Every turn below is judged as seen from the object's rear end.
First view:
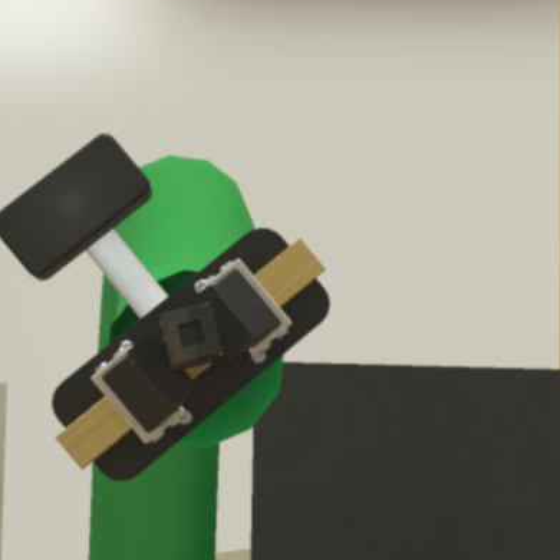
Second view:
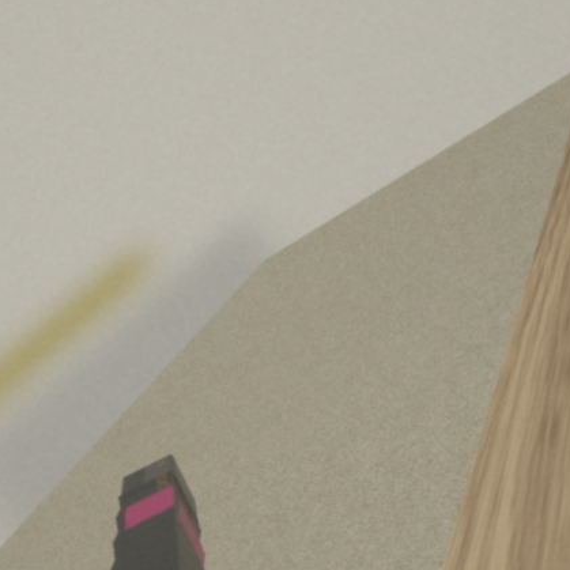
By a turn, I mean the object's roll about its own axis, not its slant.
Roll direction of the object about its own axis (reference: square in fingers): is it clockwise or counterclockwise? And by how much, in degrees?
26° counterclockwise
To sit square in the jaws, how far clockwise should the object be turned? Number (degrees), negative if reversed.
26
